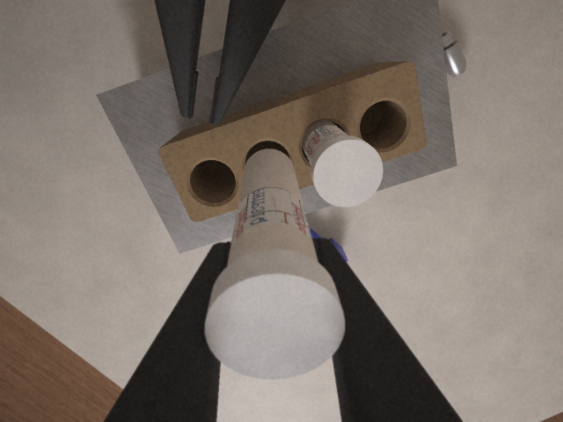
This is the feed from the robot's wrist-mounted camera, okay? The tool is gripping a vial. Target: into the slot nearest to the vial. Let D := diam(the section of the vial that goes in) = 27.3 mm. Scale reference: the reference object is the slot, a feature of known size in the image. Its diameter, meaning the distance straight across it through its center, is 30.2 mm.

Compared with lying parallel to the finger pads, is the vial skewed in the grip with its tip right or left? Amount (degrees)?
0°
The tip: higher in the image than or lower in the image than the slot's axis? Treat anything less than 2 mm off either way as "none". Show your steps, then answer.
Tip at [269, 172], slot at [268, 164]
Gap along the axis ≈ 36.3 mm
Pushed straight in, it lands at [268, 156]
Its miss has a component of 7.9 px up in the image
Scale that way ≈ 1.51 px/mm
Offset = 7.9 / 1.51 = 5.2 mm
So: Higher
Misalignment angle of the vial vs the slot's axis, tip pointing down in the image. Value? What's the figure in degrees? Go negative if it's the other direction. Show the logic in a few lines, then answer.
Tip at [269, 172]
50 mm back along its center line: [270, 212]
If it were straight, that would be at [271, 208]
The difference has a component of 3.8 px down in the image
At about 2.25 px/mm, that's 3.8 / 2.25 = 1.7 mm
Its rear end leans asin(1.7 / 50) = 2° that way, so its tip points up in the image
So: -2
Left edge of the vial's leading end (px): [246, 173]
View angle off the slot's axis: 15°
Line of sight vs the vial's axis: 19°
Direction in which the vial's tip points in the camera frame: [-0.05, -0.43, 0.90]
